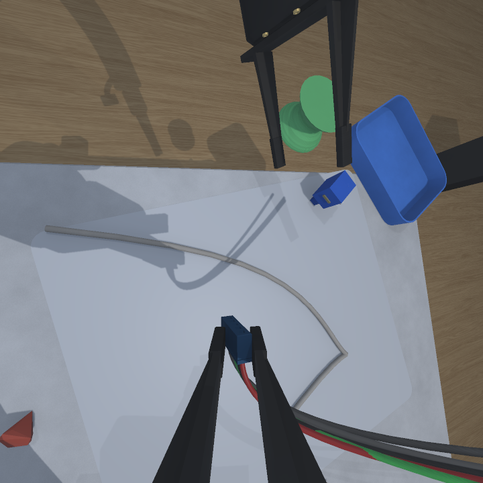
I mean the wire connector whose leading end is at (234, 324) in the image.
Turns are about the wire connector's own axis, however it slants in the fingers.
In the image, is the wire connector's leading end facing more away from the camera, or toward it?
Toward
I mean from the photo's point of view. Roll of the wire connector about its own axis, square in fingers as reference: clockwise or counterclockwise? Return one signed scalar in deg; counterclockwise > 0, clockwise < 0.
19
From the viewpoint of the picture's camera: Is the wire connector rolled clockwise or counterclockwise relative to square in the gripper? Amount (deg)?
19° counterclockwise
